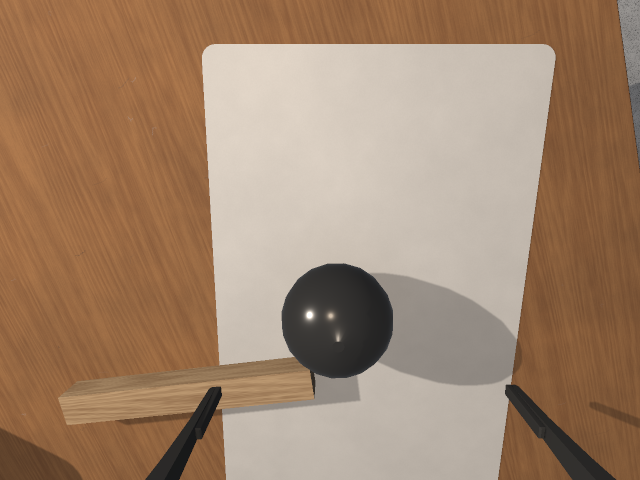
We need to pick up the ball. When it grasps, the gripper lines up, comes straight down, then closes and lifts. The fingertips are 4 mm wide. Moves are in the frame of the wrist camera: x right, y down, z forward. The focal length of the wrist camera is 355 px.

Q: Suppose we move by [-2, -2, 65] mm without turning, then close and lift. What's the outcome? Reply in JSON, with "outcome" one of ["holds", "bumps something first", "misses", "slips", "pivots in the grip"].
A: {"outcome": "slips"}

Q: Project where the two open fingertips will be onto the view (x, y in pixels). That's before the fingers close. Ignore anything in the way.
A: [250, 337] and [438, 335]

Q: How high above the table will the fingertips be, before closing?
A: 61 mm

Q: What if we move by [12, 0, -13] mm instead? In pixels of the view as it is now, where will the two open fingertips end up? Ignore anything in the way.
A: [247, 407] and [563, 406]

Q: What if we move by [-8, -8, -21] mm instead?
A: [177, 392] and [515, 390]
